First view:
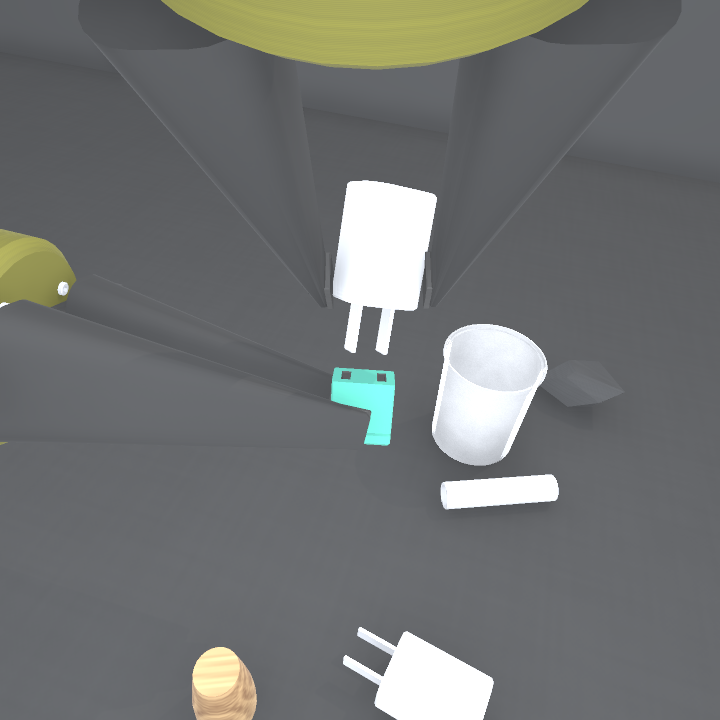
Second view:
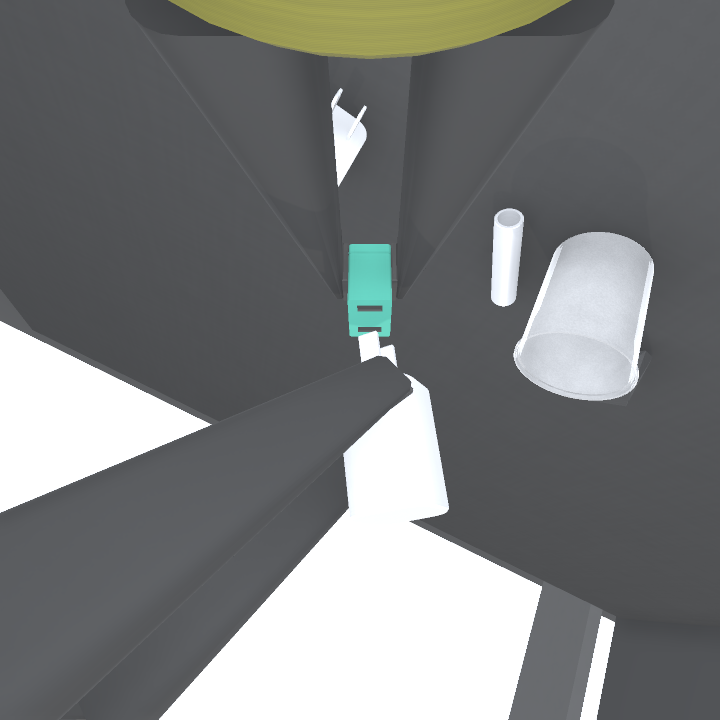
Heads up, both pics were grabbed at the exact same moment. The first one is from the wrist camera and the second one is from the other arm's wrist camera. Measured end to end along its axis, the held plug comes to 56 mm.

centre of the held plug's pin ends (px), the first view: (365, 352)
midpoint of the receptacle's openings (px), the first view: (363, 376)
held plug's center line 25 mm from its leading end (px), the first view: (376, 282)
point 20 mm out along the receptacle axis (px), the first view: (367, 322)
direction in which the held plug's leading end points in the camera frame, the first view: [-0.16, 0.96, 0.22]
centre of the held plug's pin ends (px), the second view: (376, 340)
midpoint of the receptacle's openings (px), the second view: (369, 319)
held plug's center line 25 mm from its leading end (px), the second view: (386, 412)
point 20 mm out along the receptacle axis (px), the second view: (369, 371)
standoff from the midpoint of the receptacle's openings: 8.4 mm
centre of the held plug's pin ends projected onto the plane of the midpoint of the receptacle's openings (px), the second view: (376, 319)
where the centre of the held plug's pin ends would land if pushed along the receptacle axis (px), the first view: (364, 374)
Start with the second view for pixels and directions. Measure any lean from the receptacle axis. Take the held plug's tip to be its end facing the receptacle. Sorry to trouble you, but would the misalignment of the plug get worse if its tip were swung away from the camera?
No
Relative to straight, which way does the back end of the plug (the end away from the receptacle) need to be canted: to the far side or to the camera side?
Camera side
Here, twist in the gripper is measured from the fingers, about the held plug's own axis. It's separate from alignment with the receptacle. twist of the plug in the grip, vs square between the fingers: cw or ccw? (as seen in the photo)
ccw
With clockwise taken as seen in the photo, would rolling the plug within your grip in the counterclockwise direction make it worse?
Yes
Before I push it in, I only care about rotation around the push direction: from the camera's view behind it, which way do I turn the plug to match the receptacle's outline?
Clockwise
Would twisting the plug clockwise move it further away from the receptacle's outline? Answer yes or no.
No
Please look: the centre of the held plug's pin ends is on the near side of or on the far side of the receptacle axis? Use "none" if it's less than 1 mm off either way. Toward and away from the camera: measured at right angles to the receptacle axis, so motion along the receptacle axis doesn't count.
none
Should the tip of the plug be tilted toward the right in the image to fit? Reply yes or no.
yes
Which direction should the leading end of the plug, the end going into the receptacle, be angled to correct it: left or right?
right
